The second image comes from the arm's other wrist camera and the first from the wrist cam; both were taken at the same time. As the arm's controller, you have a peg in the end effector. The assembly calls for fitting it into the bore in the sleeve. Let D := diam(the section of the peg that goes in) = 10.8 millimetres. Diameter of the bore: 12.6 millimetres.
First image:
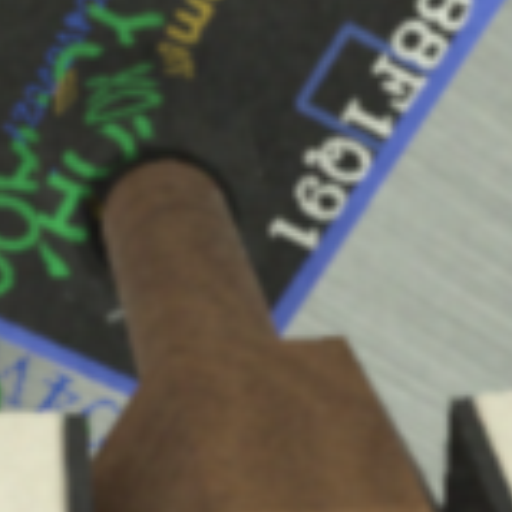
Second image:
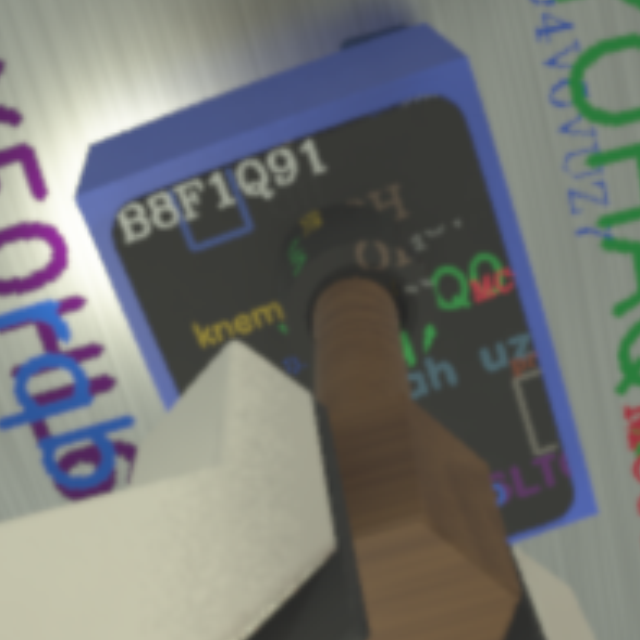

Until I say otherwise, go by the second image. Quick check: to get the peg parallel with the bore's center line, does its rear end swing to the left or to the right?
right

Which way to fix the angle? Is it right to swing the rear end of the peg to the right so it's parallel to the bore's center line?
yes

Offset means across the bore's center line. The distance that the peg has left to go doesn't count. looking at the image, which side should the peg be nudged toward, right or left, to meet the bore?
right

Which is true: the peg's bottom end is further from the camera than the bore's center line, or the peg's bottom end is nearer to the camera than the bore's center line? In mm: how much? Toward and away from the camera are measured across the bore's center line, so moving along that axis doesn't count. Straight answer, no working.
0 mm
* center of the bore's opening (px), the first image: (155, 224)
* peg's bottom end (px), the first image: (164, 220)
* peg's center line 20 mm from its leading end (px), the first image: (195, 313)
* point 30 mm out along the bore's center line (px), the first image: (181, 397)
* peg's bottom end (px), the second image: (355, 316)
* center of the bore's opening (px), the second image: (362, 315)
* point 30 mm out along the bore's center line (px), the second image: (396, 413)
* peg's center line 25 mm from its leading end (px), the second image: (363, 400)
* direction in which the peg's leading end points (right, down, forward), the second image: [-0.01, -0.49, 0.87]
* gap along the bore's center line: 1 mm
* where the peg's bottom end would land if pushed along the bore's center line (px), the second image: (354, 315)
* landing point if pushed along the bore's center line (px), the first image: (164, 218)
